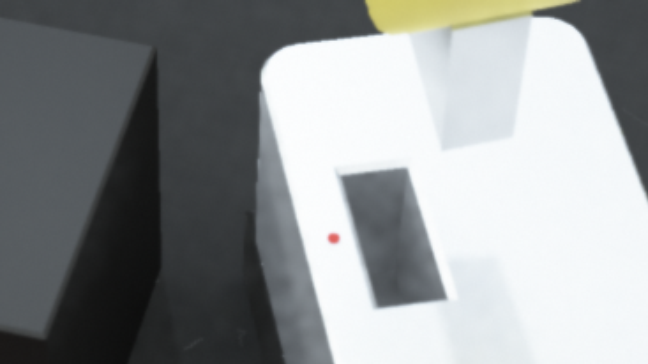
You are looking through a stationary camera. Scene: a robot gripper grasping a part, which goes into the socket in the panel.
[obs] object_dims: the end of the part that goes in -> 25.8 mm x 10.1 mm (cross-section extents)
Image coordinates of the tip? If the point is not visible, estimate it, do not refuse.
(454, 71)
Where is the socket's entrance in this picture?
(393, 231)
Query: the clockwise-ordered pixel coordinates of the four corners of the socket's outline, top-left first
(340, 170), (408, 161), (449, 294), (378, 304)
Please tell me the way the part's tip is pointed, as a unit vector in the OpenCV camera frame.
[0.04, 0.38, 0.92]
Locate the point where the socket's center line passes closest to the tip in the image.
(409, 106)
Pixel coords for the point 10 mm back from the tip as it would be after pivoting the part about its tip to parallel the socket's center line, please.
(462, 17)
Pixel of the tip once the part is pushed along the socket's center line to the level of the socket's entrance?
(435, 196)
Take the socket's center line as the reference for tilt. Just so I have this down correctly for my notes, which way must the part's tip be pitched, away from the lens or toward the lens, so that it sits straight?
Toward
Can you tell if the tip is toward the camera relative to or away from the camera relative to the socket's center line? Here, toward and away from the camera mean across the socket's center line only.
away
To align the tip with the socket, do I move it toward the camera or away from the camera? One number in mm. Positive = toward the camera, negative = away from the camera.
7.8
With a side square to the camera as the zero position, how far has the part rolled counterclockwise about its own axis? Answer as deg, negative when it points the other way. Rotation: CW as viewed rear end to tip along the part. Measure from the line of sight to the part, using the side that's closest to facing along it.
18
